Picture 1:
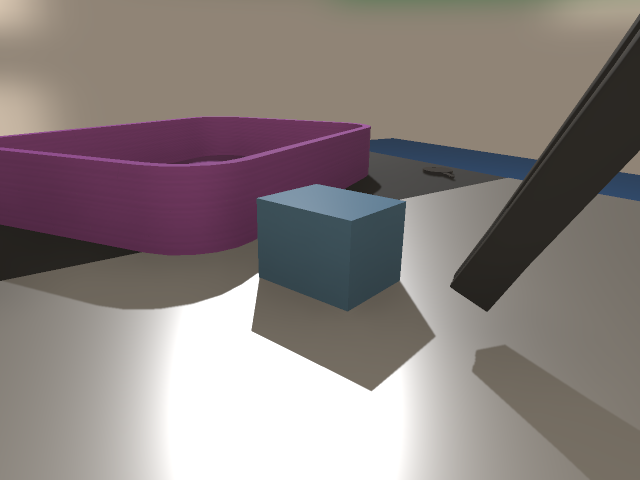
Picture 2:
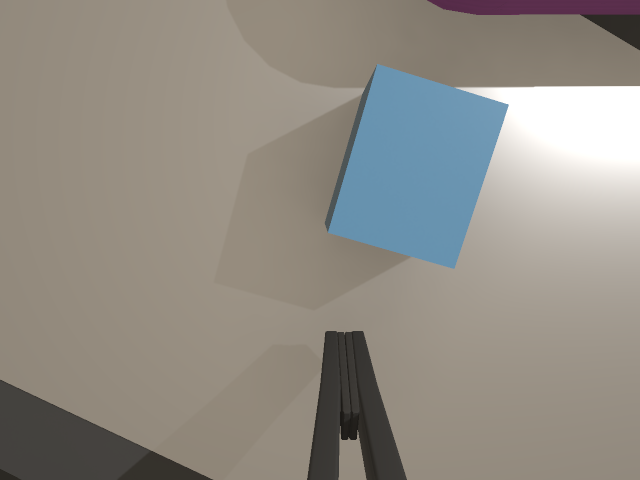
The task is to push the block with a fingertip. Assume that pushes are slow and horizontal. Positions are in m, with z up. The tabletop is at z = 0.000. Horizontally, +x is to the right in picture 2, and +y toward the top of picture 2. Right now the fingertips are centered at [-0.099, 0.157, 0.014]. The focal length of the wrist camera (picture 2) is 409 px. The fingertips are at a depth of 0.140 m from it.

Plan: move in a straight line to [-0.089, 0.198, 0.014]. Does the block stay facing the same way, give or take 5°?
Yes.

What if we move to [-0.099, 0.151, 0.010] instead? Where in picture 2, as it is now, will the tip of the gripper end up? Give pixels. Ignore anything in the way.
[342, 358]
